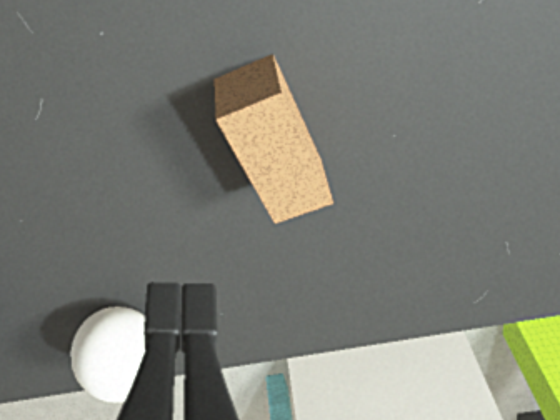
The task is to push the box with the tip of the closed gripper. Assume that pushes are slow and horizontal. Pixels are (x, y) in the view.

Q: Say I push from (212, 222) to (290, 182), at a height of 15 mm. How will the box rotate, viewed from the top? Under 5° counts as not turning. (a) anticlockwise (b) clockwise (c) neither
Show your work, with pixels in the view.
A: In the view, it goes mostly right.
The center of mass is at (273, 141). Projected to the push's height, it's at (272, 135).
The push's line passes below the center of mass.
Pushing right, below the center of mass, turns it counterclockwise.
Answer: a
